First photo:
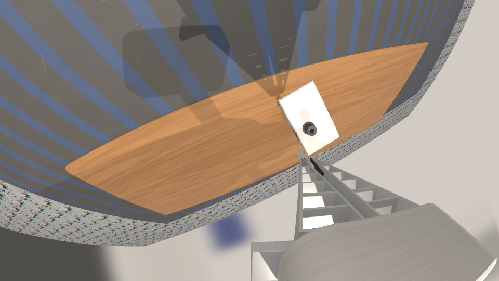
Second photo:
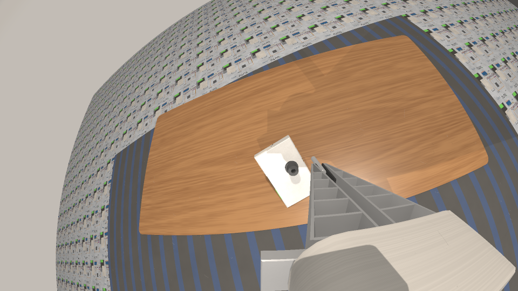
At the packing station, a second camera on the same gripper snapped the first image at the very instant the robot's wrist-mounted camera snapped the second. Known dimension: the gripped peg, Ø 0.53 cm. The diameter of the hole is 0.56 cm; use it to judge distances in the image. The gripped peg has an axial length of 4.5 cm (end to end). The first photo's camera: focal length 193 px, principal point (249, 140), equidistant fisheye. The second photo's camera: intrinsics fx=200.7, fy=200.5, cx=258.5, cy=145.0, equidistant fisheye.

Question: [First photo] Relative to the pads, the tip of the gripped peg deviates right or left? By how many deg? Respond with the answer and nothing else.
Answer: left, 3°
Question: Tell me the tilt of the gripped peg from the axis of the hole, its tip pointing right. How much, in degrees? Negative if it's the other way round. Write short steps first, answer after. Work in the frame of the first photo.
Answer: Tip at (299, 151)
10 mm back along its center line: (301, 154)
If it were straight, that would be at (301, 154)
The difference has a component of 0.4 px right
At about 0.87 px/mm, that's 0.4 / 0.87 = 0.5 mm
Its rear end leans asin(0.5 / 10) = 3° that way, so its tip points left
So: -3
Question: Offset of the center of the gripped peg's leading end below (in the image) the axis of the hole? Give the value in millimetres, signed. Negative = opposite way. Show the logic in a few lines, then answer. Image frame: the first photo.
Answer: Tip at (299, 151), hole at (312, 130)
Gap along the axis ≈ 15.7 mm
Pushed straight in, it lands at (296, 146)
Its miss has a component of 16.1 px down in the image
Scale that way ≈ 0.79 px/mm
Offset = 16.1 / 0.79 = 20.4 mm
So: 20.4
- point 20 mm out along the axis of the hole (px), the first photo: (317, 135)
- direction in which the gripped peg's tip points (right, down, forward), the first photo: [-0.05, -0.30, 0.95]
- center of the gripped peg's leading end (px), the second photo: (313, 158)
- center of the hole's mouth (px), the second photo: (293, 171)
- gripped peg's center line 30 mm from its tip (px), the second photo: (319, 167)
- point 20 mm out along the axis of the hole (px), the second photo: (296, 177)
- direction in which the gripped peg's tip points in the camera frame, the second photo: [0.05, -0.22, 0.97]
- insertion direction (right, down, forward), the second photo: [0.00, -0.22, 0.98]
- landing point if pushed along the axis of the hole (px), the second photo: (309, 154)
